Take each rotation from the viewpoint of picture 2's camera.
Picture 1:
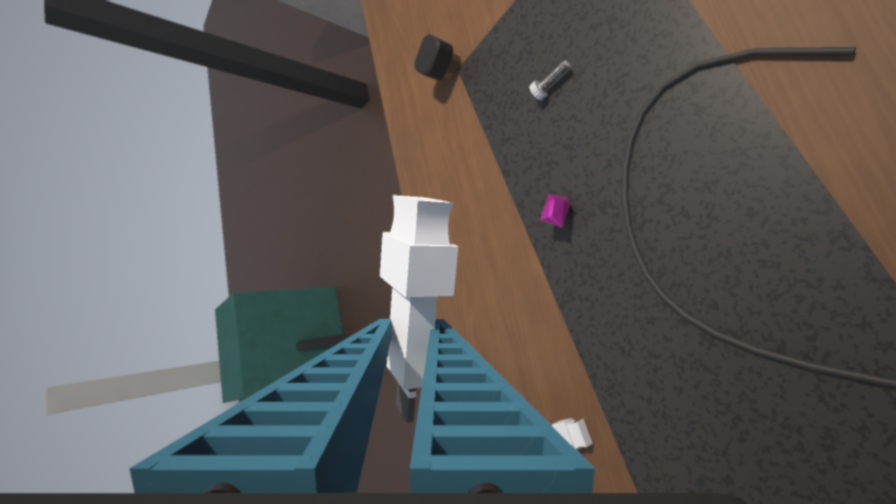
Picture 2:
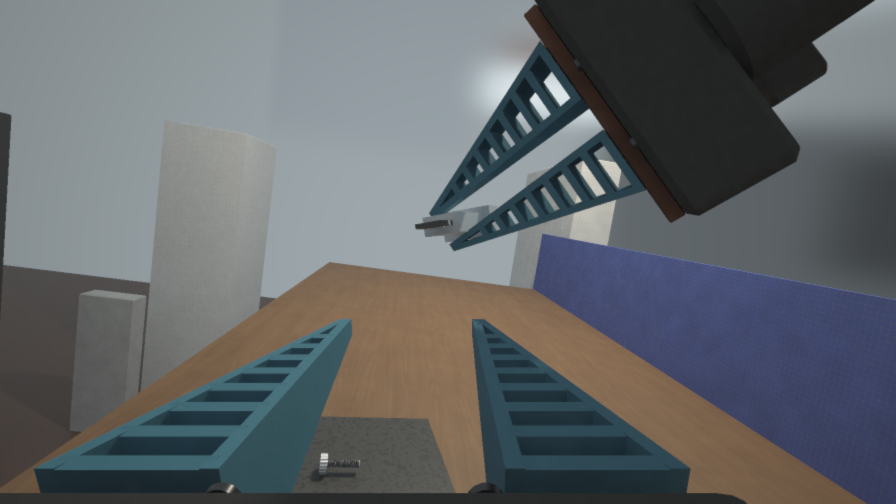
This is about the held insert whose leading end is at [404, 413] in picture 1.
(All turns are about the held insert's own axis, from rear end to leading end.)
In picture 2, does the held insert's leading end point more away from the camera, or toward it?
toward

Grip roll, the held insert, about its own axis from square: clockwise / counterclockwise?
clockwise
